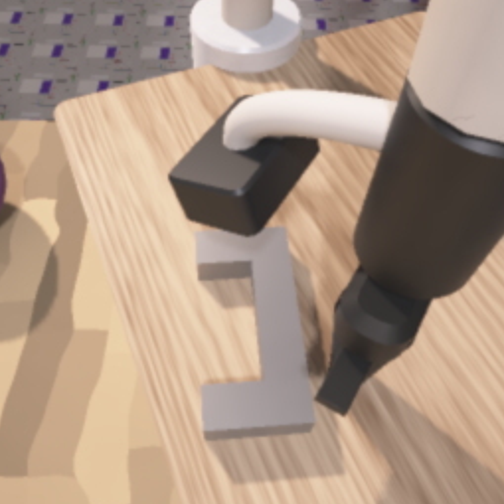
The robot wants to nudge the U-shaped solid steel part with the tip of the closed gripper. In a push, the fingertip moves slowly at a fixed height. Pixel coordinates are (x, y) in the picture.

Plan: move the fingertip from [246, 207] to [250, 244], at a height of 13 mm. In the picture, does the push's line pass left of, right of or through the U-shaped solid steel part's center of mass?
Through it

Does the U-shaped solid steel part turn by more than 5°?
No
